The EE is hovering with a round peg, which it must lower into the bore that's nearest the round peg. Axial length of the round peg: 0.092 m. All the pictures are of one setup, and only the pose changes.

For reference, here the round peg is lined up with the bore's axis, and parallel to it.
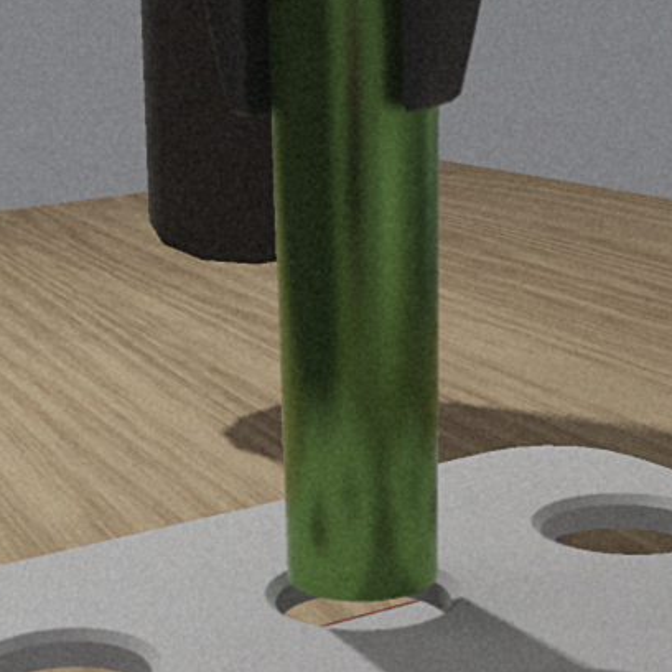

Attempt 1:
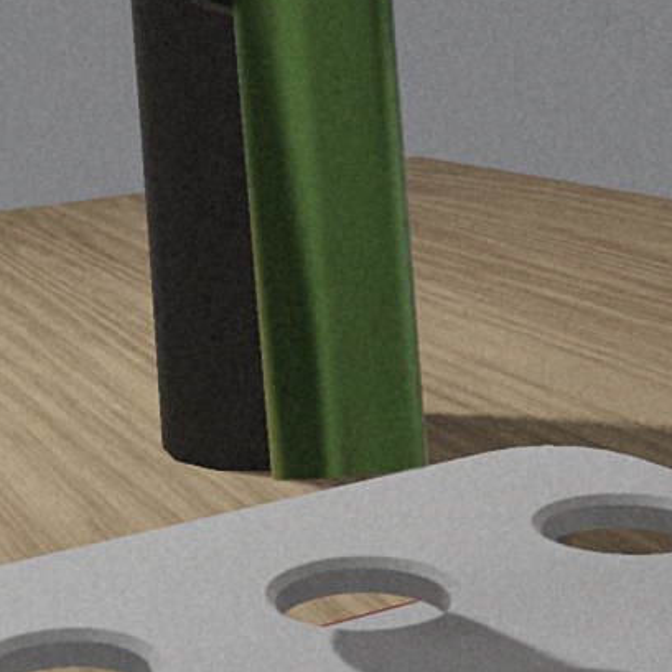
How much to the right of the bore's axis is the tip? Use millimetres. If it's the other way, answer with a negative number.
-1.5
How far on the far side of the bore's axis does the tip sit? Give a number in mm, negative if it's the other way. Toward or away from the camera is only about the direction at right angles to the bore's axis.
-3.2

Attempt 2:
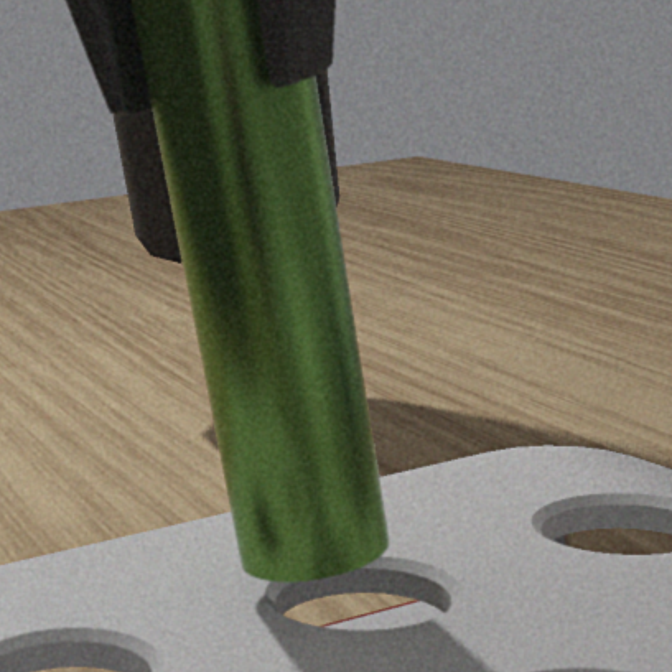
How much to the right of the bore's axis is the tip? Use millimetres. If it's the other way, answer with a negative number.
-6.6

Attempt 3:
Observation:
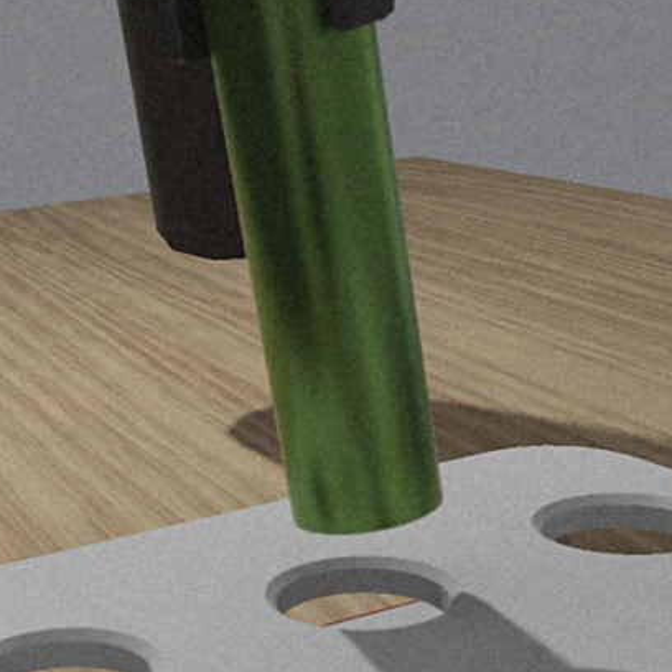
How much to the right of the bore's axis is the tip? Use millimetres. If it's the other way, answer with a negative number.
0.9
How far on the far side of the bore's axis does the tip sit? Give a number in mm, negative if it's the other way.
1.8

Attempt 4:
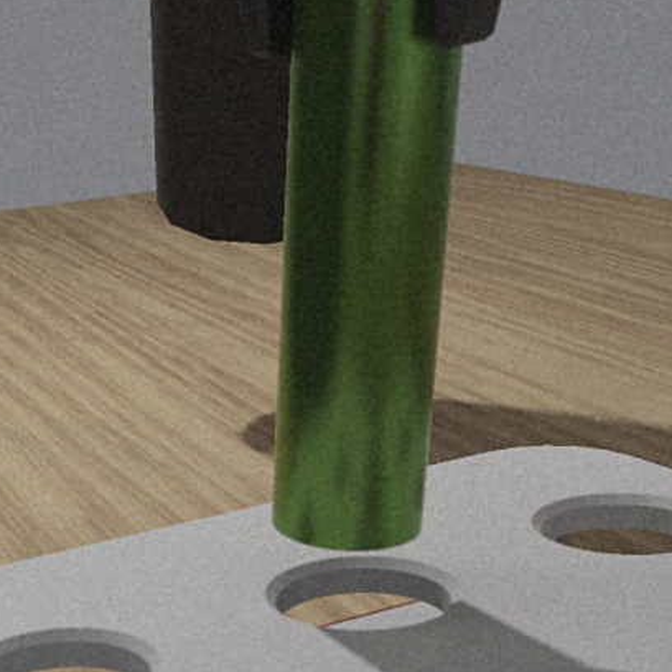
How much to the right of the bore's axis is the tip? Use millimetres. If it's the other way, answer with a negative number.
-2.1
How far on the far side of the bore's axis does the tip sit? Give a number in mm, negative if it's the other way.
1.6
